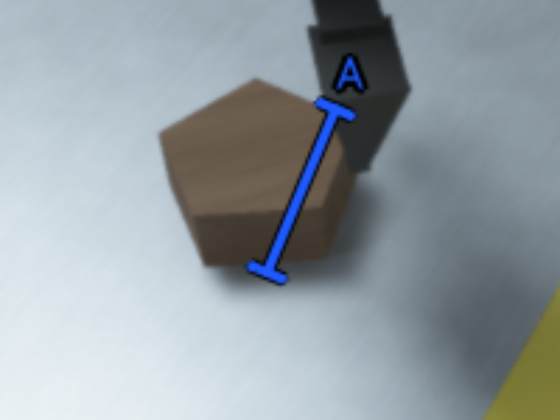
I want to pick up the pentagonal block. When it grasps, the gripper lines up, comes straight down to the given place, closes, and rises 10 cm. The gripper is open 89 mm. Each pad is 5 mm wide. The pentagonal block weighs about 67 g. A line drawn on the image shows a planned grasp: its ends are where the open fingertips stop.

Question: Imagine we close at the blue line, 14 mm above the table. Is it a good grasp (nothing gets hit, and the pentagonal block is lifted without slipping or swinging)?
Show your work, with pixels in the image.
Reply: Open fingertips: (267, 272) and (335, 109)
Way in: clear.
The fingers overlap it by 15 mm from their tips.
Width at the pads: 57 mm
Once gripped, the pads press on it about 20° from head-on.
Weight: about 67 g
Center of mass: (260, 175), 18 mm horizontally from the middle of where it's gripped
The pads can hold that.
Answer: Yes.
